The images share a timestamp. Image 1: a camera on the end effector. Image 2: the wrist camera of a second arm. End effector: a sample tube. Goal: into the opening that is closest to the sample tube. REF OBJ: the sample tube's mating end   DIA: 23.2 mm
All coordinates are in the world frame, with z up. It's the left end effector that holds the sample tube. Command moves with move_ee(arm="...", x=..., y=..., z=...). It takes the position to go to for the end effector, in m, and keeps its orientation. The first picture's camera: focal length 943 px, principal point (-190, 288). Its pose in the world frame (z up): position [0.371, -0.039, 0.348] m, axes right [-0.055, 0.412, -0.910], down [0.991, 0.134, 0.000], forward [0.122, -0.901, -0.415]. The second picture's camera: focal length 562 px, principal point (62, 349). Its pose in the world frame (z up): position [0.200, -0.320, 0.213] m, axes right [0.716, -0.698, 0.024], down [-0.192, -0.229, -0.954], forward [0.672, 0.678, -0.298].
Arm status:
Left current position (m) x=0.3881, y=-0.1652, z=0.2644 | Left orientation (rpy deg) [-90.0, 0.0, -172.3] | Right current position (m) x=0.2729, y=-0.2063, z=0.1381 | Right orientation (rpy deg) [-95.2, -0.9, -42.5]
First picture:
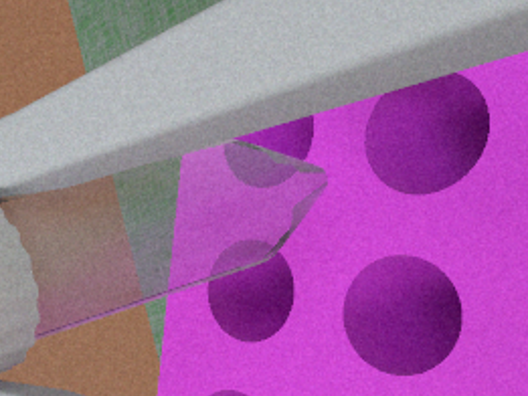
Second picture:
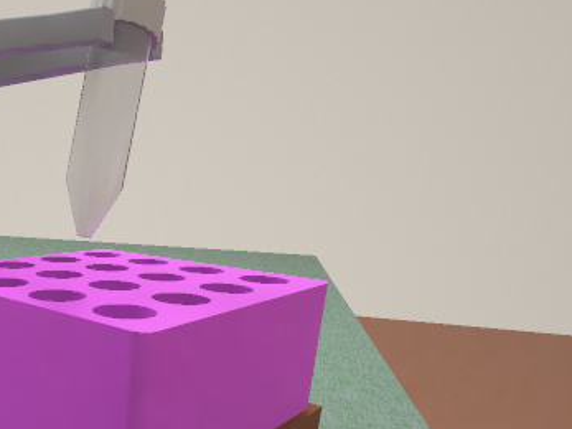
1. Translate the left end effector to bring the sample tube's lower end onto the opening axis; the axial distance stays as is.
move_ee(arm="left", x=0.3778, y=-0.1610, z=0.2644)
